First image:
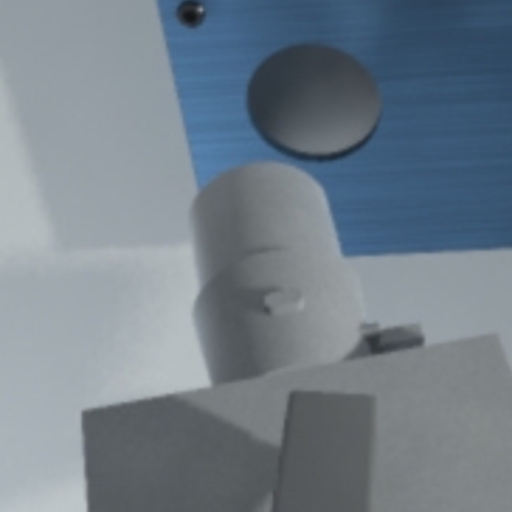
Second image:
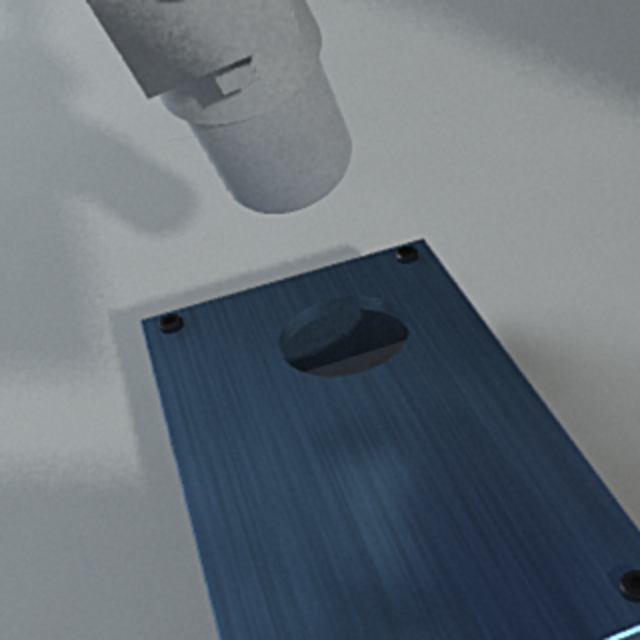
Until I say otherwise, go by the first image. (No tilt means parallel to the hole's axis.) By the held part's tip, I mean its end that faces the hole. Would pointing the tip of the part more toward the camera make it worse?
Yes

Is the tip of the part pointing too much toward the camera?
Yes

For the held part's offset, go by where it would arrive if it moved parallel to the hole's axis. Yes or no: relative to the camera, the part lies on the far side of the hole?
Yes

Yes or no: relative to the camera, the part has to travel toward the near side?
Yes

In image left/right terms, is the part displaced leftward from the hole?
Yes

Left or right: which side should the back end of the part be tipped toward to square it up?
Left

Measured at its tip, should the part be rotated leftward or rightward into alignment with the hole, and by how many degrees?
Rightward, 17°
